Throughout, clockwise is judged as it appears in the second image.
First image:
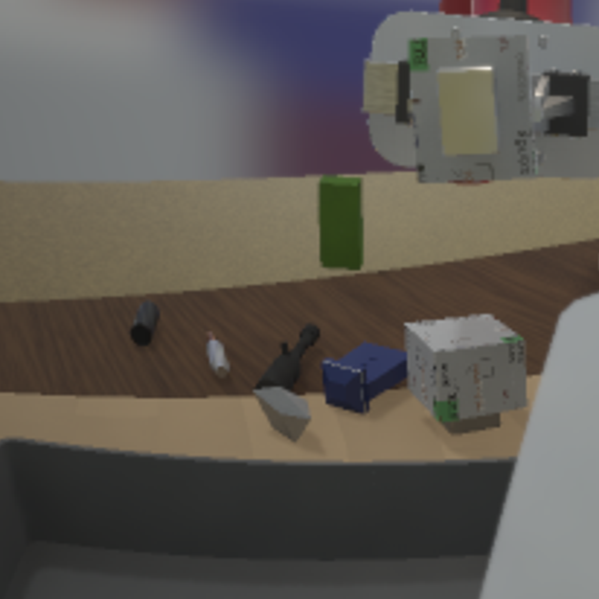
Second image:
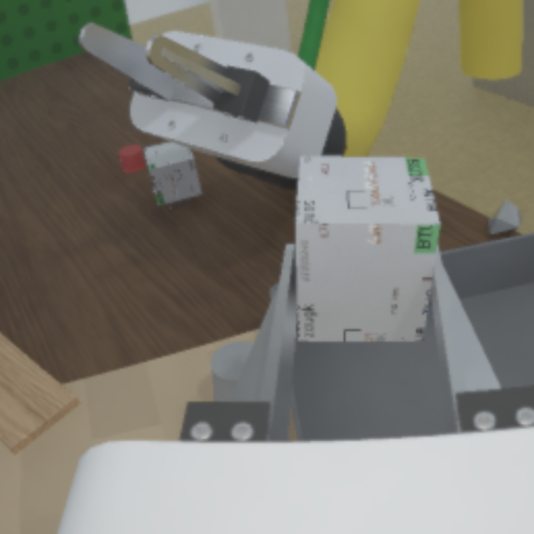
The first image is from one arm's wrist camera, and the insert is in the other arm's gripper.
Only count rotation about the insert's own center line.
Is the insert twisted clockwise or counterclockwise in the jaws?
Clockwise
